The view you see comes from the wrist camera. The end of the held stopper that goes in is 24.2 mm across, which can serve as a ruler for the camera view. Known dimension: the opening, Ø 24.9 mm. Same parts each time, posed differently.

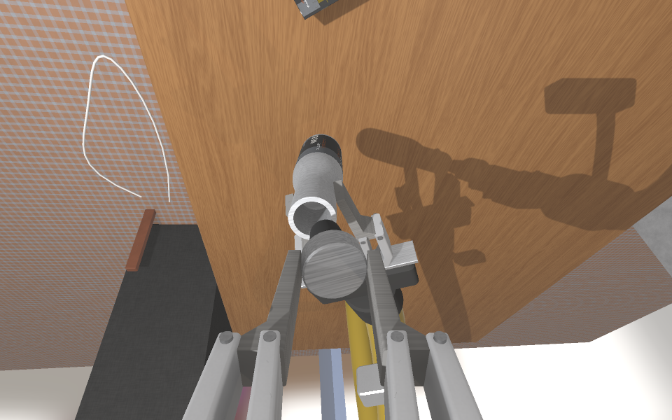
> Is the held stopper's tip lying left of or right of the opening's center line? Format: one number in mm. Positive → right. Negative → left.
9.0

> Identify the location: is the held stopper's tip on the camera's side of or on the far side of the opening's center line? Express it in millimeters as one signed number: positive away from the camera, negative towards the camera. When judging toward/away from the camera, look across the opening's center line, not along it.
1.3
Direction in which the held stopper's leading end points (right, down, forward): [-0.16, -0.42, 0.89]

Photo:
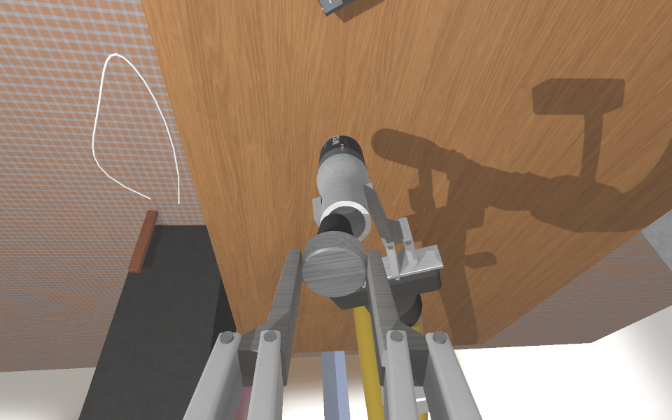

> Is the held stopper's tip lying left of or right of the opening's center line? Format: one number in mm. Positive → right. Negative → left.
-6.3

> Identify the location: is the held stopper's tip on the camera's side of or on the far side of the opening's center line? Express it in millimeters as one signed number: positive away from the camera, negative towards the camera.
-0.3
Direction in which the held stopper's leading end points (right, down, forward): [0.01, -0.54, 0.84]

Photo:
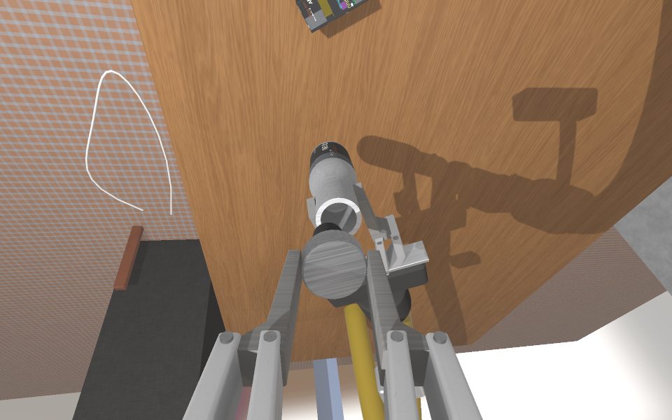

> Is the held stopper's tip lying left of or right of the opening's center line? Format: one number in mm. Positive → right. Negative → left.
-8.2
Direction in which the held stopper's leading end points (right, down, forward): [-0.12, -0.36, 0.93]
